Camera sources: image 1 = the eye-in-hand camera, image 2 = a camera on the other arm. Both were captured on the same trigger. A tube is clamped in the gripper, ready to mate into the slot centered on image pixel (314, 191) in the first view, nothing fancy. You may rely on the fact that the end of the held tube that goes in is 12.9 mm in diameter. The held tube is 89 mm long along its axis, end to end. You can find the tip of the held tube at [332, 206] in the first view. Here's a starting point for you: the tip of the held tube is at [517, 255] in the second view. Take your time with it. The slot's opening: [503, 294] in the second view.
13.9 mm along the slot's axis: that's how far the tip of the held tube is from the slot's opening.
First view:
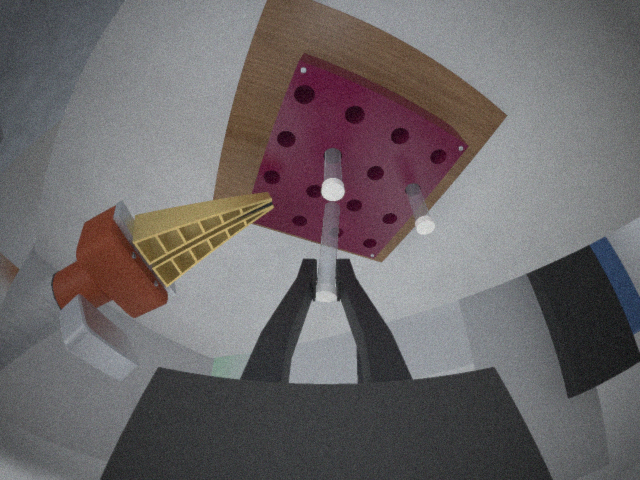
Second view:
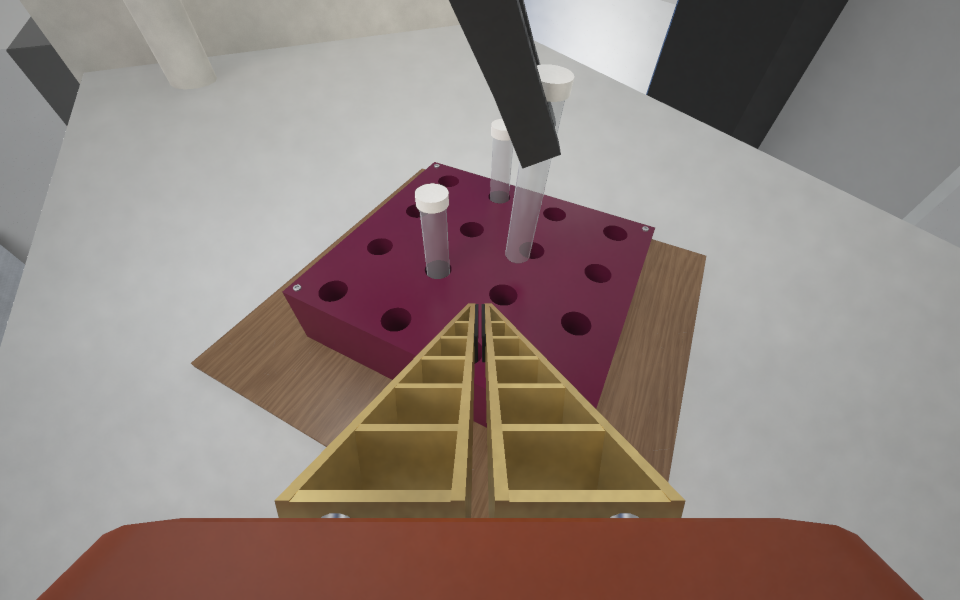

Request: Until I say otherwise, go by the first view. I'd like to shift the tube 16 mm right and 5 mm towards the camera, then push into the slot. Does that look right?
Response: Not yet. That move goes the wrong way. Swing the tube's tail end 3° right and 2° towards the camera, pivoting on its leading end. Shift the tube 16 mm left and 5 mm towards the camera. Then slide it straight in.
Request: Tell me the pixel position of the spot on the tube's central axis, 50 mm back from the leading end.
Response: [328, 251]
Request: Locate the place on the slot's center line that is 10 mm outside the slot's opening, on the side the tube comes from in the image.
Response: [313, 198]
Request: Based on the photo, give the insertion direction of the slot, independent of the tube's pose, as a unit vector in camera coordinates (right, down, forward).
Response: [0.02, -0.75, 0.66]
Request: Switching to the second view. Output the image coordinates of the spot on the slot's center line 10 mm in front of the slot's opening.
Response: [504, 281]
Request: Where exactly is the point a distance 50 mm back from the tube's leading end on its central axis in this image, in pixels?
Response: [532, 173]
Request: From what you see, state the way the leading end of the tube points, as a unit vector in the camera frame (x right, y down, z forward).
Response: [-0.05, 0.61, 0.79]
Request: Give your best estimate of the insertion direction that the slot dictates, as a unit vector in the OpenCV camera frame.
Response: [-0.02, 0.65, 0.76]
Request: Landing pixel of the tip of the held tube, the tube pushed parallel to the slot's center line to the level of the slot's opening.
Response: [514, 273]
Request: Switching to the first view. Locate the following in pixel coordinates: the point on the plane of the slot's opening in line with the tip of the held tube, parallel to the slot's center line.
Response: [332, 196]
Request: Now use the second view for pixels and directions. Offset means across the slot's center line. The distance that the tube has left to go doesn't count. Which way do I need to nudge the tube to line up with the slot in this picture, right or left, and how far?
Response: Left, 5 mm
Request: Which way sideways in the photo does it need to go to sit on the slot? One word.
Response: left
